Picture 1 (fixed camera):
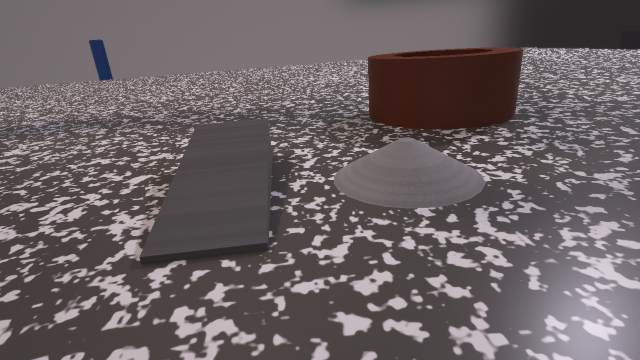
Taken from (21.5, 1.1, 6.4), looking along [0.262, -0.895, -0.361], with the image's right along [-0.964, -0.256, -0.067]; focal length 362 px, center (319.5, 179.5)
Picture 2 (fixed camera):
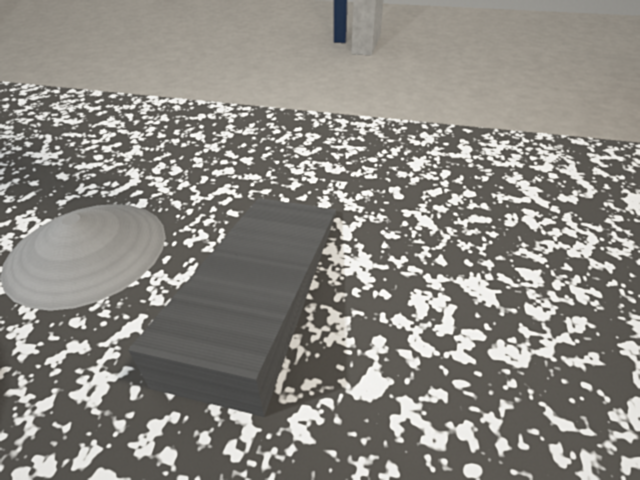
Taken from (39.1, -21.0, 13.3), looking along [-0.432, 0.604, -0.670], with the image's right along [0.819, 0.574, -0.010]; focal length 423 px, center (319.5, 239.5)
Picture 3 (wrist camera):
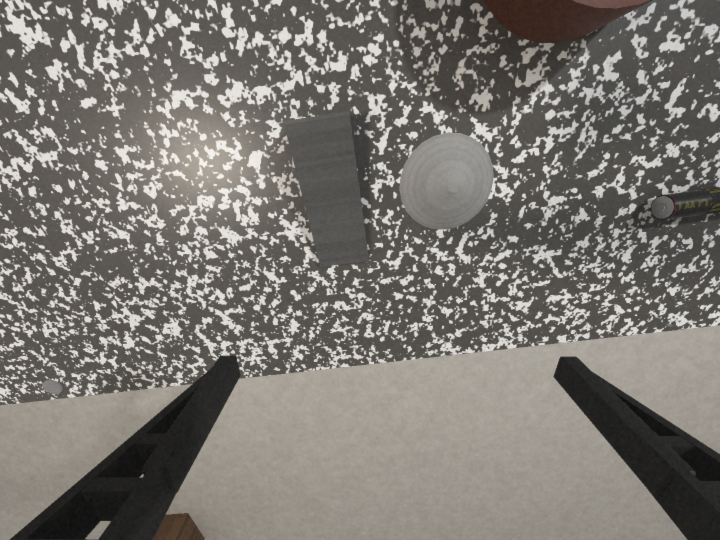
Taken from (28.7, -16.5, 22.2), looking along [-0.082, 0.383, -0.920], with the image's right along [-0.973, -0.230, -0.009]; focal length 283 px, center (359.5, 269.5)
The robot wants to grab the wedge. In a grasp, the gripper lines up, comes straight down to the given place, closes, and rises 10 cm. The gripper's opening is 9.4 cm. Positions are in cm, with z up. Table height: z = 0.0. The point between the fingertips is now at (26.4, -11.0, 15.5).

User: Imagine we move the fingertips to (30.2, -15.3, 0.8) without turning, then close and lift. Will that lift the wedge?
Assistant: Yes

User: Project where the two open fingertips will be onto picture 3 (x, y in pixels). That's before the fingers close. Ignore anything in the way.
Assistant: (272, 162) and (404, 162)

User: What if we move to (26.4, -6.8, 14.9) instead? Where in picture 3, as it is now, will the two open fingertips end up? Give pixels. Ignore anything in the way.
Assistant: (238, 440) and (489, 441)
